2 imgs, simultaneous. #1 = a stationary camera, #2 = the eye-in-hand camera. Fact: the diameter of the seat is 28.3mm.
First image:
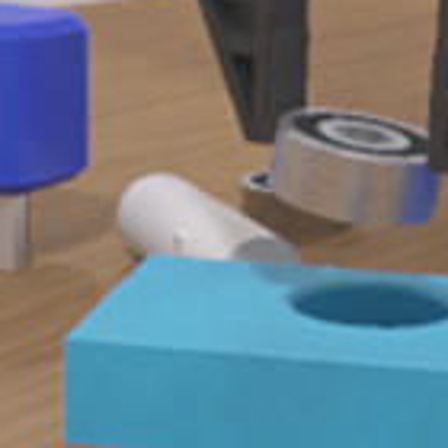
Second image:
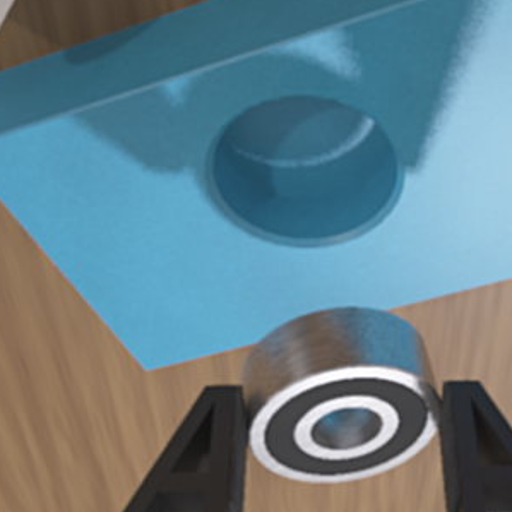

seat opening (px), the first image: [373, 304]
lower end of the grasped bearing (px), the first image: [352, 197]
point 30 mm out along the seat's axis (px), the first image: [381, 136]
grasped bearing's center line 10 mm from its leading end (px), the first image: [363, 138]
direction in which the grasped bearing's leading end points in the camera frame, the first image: [-0.20, 0.92, 0.33]
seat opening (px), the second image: [305, 177]
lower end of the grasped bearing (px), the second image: [335, 370]
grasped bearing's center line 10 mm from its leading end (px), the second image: [346, 424]
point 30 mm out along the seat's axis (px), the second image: [301, 327]
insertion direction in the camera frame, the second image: [-0.03, -0.73, 0.68]
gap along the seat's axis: 2.31 cm
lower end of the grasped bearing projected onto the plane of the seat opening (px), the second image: [335, 259]
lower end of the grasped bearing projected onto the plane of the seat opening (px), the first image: [346, 331]
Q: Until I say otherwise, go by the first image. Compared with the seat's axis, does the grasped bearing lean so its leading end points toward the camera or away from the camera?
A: away
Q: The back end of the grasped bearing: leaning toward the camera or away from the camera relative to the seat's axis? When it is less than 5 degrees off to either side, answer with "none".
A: none
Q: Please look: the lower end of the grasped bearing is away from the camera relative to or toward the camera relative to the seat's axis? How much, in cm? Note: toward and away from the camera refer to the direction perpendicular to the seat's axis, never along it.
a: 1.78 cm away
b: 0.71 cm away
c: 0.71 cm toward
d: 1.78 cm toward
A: d
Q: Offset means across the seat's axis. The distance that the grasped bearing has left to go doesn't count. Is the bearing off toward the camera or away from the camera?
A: toward the camera
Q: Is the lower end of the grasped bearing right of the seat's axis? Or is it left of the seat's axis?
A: left
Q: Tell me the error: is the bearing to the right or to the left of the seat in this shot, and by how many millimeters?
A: To the left, 4.4 millimeters
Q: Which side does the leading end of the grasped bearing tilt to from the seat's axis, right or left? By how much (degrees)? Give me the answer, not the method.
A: left, 8 degrees
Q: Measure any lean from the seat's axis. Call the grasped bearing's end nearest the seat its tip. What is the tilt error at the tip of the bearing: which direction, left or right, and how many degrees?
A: Left, 8°
